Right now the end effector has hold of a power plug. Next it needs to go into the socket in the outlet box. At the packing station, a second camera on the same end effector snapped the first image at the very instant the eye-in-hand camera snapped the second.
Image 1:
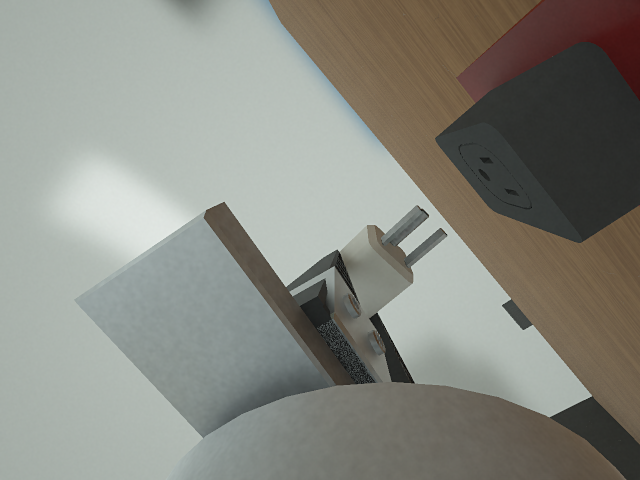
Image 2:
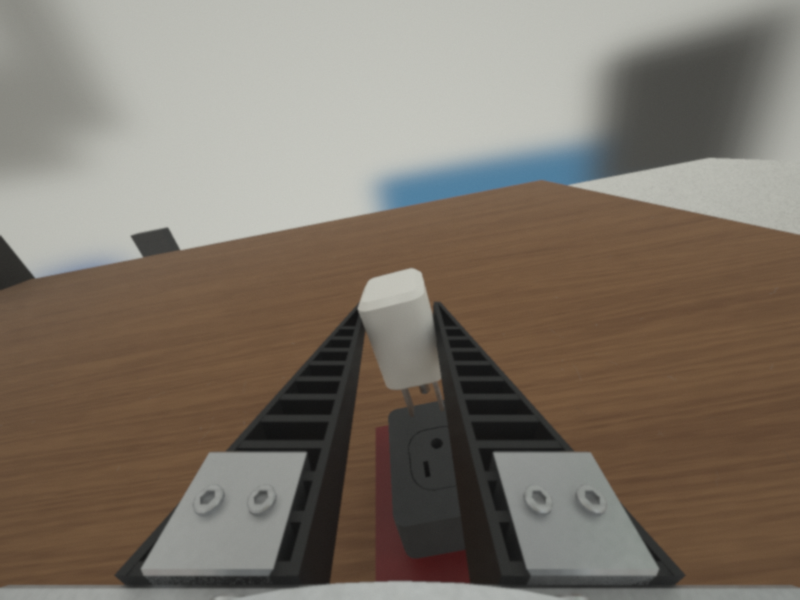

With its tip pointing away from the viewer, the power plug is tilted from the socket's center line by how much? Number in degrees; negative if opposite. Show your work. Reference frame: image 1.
If it were straight, the power plug would be seen about 87° from end-on
It's seen about 92° from end-on
Its back end leans 92 - 87 = 5° away from the viewer, so its tip points toward the viewer
Final answer: -5
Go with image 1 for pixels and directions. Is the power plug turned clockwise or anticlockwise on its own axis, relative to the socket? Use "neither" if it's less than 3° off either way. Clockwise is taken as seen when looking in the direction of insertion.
Clockwise
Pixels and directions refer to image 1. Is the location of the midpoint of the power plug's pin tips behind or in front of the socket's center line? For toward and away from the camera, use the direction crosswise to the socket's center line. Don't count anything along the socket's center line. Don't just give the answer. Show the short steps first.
Image 1: tip at [429, 215], socket at [491, 175]
Image 2: tip at [426, 400], socket at [439, 455]
Let g be the gap along the axis, d the offset away from image 1's camera, and s the offset downward in image 1
s ≈ -2.3 mm
In image 1 it looks 23.8 mm out along the axis: 0.97 g + 0.26 d = 23.8
In image 2 it looks 21.6 mm out along the axis: 0.57 g + 0.78 d - 0.25 s = 21.6
Solving: g = 21.5 mm, d = 11.2 mm
Final answer: Behind
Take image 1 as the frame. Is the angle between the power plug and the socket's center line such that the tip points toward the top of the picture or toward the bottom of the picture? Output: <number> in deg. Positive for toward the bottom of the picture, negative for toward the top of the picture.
-4
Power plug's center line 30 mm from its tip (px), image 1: [371, 266]
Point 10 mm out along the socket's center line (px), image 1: [464, 196]
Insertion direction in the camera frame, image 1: [0.73, -0.63, -0.27]
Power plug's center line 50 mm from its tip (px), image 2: [394, 299]
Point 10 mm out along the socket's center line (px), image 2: [436, 439]
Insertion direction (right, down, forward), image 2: [0.18, 0.87, 0.45]
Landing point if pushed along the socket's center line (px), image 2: [432, 433]
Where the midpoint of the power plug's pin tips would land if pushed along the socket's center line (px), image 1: [479, 176]
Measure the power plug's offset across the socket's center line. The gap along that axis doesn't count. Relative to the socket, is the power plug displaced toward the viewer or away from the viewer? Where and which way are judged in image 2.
Away from the viewer
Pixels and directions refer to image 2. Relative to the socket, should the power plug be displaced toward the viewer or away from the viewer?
Toward the viewer
